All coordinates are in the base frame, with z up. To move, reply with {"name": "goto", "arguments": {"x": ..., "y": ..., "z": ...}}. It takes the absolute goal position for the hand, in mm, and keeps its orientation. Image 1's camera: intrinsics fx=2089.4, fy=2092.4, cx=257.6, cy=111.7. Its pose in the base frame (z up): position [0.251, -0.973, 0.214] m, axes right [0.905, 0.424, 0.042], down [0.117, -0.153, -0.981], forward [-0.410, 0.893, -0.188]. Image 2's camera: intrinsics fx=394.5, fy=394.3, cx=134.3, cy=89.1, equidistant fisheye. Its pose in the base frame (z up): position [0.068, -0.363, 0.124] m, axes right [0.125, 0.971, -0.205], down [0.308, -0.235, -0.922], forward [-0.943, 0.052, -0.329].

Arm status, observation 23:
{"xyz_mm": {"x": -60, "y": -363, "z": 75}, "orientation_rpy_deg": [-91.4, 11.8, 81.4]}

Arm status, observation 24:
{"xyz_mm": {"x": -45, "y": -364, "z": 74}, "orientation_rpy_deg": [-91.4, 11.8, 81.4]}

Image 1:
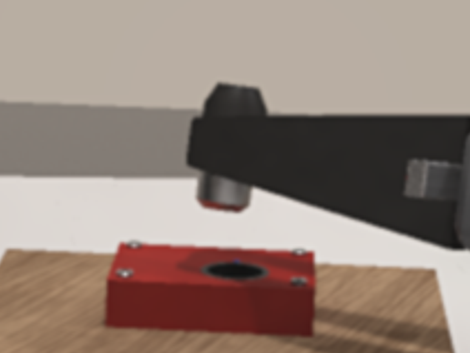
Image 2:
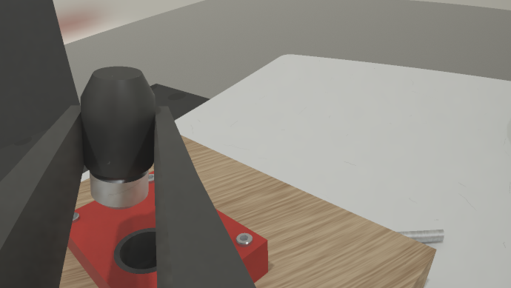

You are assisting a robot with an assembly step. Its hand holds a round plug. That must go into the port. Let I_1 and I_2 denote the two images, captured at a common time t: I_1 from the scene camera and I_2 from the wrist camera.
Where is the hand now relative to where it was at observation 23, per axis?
{"x": 15, "y": -1, "z": -1}

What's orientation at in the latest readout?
[-91.4, 11.8, 81.4]

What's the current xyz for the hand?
{"x": -45, "y": -364, "z": 74}

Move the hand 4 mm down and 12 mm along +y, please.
{"name": "goto", "arguments": {"x": -45, "y": -352, "z": 70}}
